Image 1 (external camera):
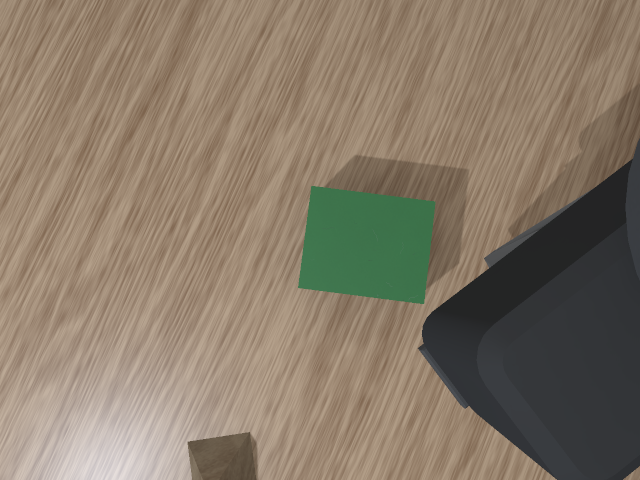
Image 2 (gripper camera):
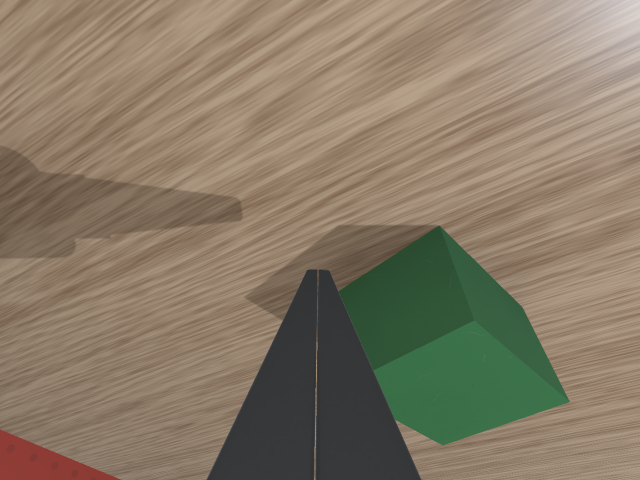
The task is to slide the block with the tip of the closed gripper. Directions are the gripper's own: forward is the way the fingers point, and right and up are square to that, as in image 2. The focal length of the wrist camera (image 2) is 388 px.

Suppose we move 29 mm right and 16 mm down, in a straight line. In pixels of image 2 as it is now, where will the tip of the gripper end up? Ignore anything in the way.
[417, 317]

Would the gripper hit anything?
Yes
